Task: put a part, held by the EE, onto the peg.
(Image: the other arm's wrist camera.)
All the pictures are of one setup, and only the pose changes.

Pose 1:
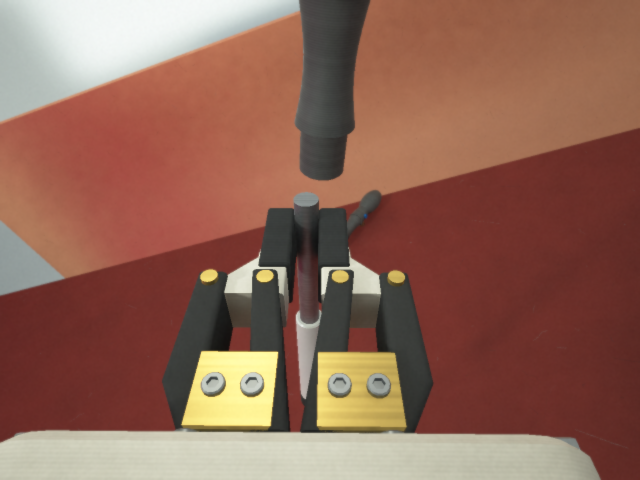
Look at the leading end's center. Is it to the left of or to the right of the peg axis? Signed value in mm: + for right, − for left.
4.9

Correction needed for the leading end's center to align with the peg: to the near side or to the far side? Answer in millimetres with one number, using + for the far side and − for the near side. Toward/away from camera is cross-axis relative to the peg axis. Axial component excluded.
-0.8

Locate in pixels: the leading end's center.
[321, 168]

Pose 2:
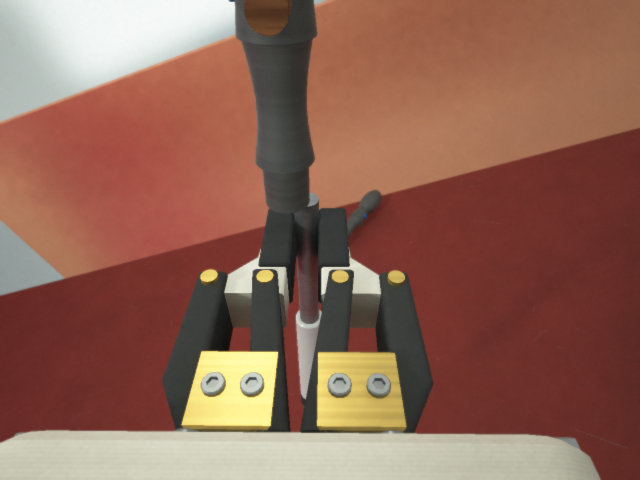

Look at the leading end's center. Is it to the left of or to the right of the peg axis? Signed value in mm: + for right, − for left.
-5.6

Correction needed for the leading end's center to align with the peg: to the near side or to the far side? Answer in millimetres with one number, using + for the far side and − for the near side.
3.8

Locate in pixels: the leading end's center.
[288, 201]

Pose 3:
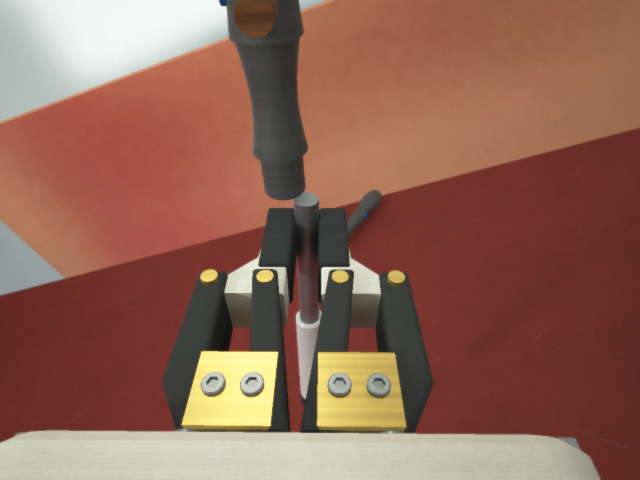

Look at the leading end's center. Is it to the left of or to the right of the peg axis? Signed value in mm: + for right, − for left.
-6.5

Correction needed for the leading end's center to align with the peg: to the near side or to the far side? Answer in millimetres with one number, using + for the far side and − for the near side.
-5.8

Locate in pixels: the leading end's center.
[285, 188]
